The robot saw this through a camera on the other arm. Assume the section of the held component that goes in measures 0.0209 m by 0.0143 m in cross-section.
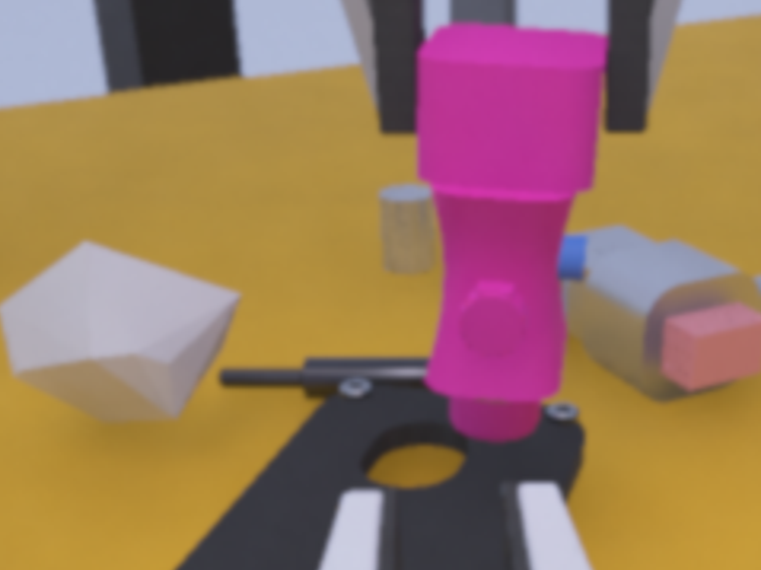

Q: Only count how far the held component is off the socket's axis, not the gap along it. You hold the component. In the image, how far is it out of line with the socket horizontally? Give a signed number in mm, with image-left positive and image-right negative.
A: -13.6 mm
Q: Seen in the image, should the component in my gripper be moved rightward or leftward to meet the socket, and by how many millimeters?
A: Leftward, 13.6 mm
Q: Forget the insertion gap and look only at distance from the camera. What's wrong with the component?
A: Too close to the camera.
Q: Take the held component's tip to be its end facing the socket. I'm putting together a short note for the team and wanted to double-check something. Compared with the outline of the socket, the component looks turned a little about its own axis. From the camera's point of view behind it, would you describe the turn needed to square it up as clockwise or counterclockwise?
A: Clockwise
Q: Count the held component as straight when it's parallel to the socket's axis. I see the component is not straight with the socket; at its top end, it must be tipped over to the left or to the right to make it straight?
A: It must be tipped to the left.
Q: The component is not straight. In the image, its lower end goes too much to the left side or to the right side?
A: left
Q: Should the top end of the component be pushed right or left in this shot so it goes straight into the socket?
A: Left.
